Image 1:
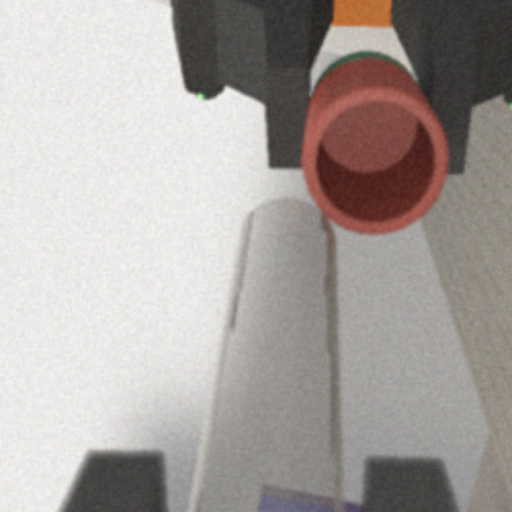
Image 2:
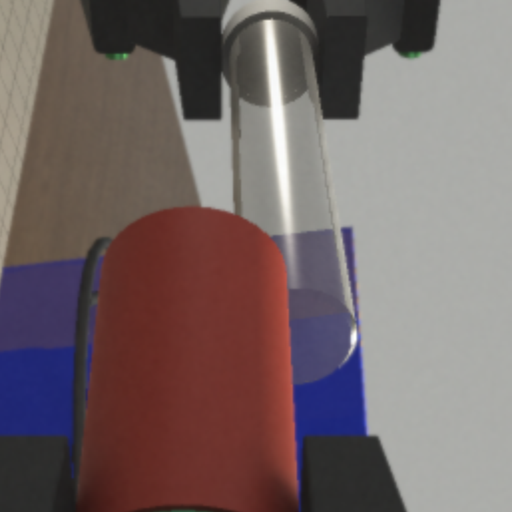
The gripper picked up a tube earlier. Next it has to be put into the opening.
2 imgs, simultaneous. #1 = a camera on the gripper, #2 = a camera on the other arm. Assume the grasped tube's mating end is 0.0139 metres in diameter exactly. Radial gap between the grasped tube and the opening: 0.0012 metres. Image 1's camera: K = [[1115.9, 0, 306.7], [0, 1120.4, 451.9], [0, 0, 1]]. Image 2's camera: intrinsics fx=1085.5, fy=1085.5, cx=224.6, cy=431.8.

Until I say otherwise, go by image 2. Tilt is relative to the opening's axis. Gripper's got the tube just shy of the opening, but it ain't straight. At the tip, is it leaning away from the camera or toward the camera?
Toward
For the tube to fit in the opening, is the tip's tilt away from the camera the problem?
No
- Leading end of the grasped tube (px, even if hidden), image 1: x=286, y=243
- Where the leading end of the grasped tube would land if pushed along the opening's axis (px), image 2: x=298, y=348
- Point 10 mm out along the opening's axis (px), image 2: x=195, y=216
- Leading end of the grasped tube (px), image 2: x=297, y=342
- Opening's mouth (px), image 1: x=375, y=163
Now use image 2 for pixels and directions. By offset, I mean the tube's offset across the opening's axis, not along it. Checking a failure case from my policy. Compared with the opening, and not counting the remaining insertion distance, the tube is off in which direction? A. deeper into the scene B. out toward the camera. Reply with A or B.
A
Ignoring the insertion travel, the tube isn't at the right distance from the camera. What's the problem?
It's too far from the camera.
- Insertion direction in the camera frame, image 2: [0.00, 0.77, -0.63]
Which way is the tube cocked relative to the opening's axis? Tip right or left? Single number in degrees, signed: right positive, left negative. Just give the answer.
+1
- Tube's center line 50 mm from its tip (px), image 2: x=277, y=134
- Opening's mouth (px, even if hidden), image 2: x=194, y=277
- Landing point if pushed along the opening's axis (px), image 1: x=287, y=241
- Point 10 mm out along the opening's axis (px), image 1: x=378, y=177
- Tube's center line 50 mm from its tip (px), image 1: x=273, y=432
